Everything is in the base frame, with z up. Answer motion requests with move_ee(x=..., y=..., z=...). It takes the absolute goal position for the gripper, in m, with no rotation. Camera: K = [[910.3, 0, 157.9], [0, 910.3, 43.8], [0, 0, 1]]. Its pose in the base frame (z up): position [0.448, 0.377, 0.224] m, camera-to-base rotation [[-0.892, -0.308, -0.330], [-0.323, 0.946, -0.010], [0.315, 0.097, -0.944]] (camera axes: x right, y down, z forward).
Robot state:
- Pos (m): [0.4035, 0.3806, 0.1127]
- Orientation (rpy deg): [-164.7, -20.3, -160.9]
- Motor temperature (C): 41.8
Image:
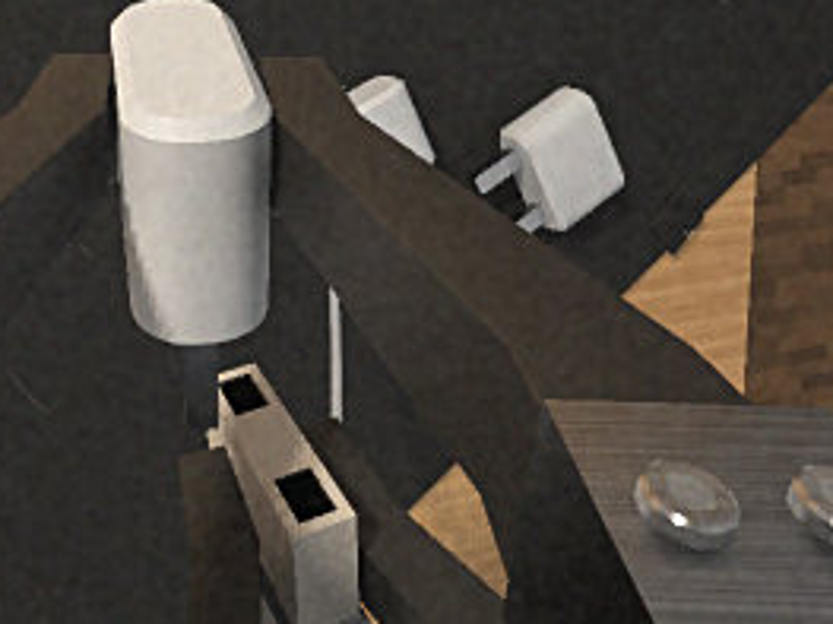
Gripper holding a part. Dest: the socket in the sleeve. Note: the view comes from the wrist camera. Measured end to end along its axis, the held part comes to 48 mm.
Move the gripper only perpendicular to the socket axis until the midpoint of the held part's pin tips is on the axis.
move_ee(x=0.3938, y=0.3753, z=0.1140)

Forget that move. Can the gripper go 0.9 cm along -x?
move_ee(x=0.3945, y=0.3806, z=0.1127)
